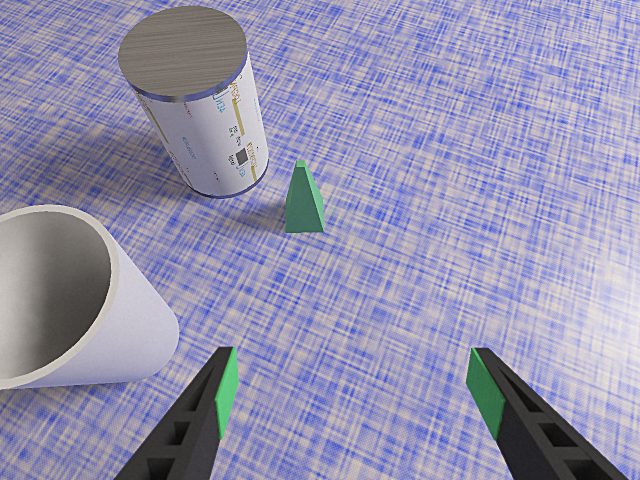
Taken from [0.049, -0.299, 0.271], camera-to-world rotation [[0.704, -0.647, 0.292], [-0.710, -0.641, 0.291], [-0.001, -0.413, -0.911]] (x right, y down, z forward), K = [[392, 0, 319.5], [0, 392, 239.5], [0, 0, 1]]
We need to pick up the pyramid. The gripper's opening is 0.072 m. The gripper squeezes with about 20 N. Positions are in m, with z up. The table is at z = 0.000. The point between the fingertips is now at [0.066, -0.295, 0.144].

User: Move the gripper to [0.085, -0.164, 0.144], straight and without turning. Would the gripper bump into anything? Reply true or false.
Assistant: false

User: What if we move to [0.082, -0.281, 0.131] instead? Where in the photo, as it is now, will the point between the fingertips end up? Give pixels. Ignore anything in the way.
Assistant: [350, 310]

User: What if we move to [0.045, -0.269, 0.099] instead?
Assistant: [263, 370]

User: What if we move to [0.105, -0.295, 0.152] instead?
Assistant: [435, 273]
